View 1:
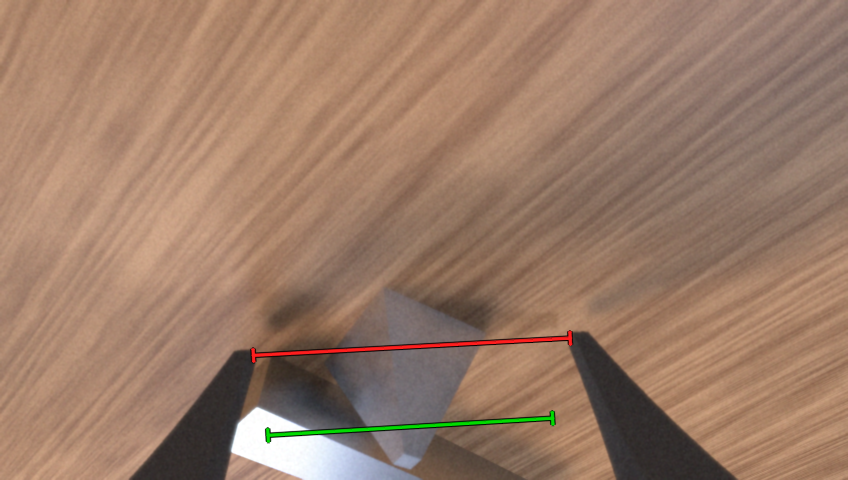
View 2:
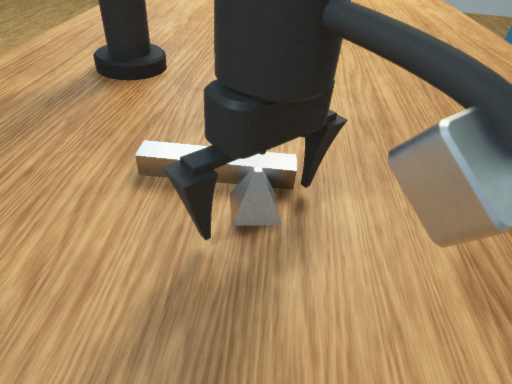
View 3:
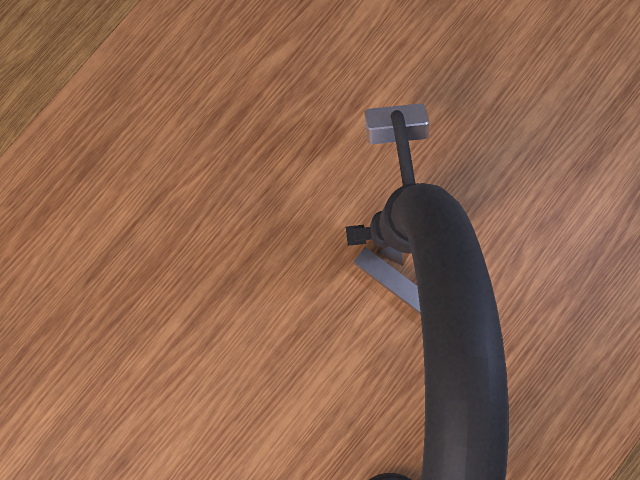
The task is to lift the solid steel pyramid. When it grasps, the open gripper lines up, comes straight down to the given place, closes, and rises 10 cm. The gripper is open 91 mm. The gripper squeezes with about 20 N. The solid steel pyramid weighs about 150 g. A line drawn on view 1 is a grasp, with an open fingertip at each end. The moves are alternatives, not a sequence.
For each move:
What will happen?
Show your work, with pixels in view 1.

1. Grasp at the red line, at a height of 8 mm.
Open fingertips: (253, 355) and (570, 338)
Way in: clear.
The fingers overlap it by 25 mm from their tips.
They meet a corner or a slope.
That's too steep for friction to hold.
Answer: It slips out as the fingers close.

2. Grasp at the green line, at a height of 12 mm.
Open fingertips: (268, 435) and (552, 418)
Way in: a finger hits the solid steel bar at (262, 462).
Answer: A finger hits the solid steel bar on the way in.
